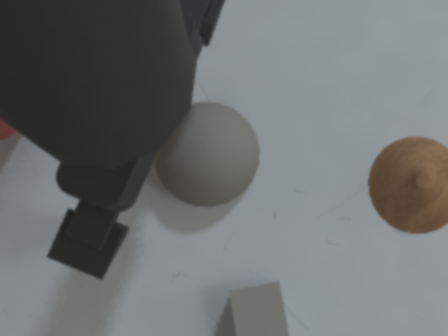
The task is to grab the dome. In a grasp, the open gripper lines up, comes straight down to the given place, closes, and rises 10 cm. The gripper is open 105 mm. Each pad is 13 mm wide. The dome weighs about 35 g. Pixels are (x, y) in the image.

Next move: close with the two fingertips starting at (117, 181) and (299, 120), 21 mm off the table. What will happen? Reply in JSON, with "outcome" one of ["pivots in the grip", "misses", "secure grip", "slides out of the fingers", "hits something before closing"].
{"outcome": "slides out of the fingers"}
